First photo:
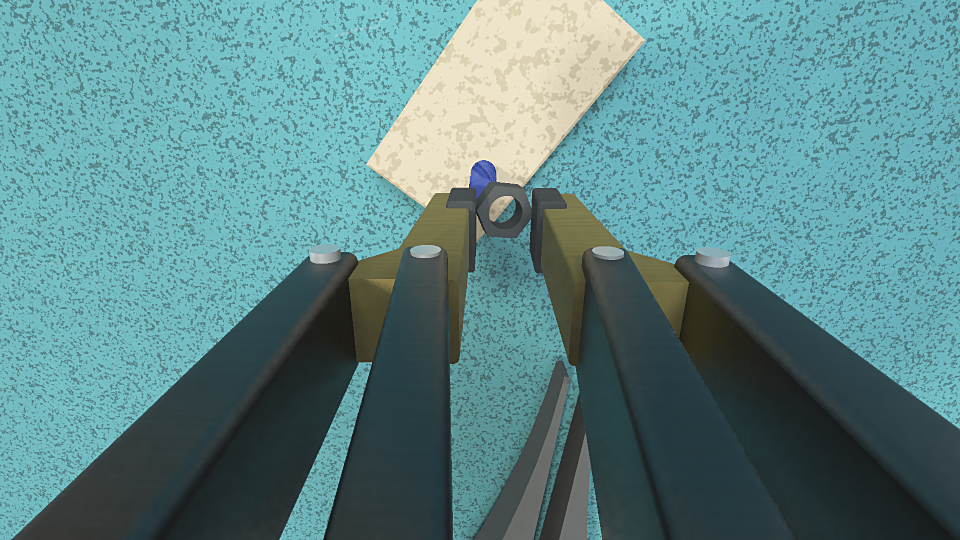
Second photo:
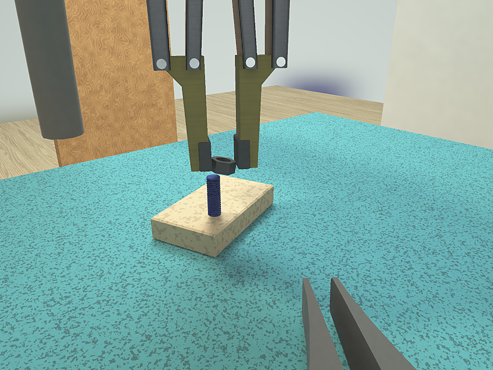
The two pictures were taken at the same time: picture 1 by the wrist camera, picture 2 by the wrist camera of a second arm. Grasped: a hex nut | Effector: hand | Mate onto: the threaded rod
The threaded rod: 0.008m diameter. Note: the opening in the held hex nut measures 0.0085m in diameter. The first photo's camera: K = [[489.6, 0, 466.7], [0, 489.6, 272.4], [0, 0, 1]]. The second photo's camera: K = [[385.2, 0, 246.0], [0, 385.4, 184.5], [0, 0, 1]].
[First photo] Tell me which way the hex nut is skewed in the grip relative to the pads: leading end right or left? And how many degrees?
Left, 11°
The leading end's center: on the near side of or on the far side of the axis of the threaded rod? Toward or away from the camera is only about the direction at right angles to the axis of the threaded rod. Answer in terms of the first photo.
Far side
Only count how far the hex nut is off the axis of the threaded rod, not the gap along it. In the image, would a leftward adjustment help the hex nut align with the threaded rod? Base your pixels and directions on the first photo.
Yes
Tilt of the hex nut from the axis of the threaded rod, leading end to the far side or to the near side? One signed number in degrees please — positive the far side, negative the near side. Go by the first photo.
4
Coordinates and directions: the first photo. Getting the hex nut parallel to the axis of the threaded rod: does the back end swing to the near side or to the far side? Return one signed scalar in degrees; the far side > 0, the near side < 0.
4
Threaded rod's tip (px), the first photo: (482, 192)
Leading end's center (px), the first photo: (499, 206)
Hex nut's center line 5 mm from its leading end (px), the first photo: (504, 211)
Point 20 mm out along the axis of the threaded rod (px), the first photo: (481, 215)
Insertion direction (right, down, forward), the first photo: [0.04, -0.42, 0.91]
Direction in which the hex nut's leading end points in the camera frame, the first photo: [-0.16, -0.35, 0.92]
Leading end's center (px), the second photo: (221, 171)
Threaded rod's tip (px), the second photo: (213, 176)
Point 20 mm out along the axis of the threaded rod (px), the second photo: (211, 142)
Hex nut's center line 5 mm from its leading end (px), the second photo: (223, 162)
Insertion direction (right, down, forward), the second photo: [0.00, 0.92, 0.39]
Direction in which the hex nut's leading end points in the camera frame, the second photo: [-0.18, 0.94, 0.29]
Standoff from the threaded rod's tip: 3.9 mm
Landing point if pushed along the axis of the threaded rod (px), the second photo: (221, 177)
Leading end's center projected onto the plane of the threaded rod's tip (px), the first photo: (499, 202)
